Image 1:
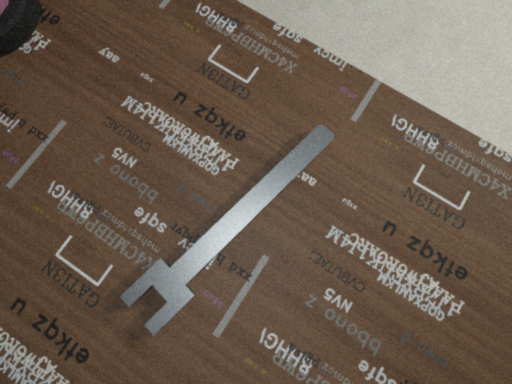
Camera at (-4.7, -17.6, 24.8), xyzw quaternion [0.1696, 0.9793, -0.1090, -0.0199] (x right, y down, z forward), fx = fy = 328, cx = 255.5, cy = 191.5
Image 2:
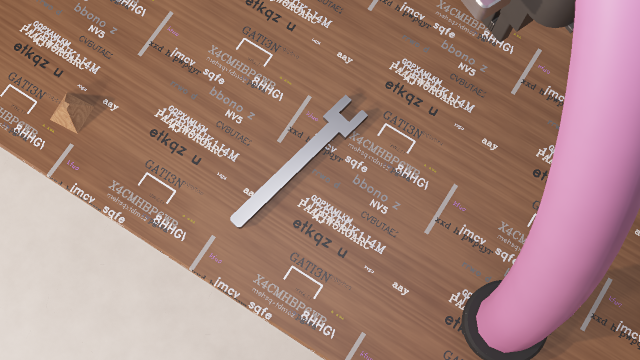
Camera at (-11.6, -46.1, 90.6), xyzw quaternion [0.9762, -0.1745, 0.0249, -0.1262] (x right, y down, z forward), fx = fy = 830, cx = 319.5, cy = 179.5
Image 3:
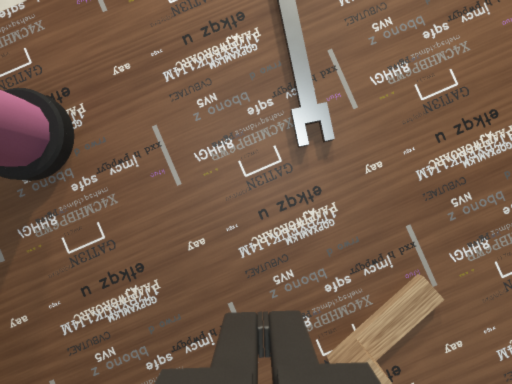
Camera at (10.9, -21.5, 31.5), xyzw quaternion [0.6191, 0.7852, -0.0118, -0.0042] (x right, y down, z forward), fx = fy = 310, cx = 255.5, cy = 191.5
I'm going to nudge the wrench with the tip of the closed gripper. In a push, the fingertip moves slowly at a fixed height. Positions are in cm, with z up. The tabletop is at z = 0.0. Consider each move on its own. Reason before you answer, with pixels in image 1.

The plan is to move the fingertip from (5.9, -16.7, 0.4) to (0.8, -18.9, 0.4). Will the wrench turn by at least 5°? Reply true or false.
Center of mass: (230, 226)
Path: (115, 330) to (176, 275)
The line of the push goes through the center of mass.
That leaves almost no lever to turn it.
Answer: false

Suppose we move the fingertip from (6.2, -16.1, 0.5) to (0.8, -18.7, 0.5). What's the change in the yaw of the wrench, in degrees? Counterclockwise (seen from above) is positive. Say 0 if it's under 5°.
Center of mass: (230, 226)
Path: (112, 341) to (177, 278)
The line of the push goes through the center of mass.
That leaves almost no lever to turn it.
Answer: 0
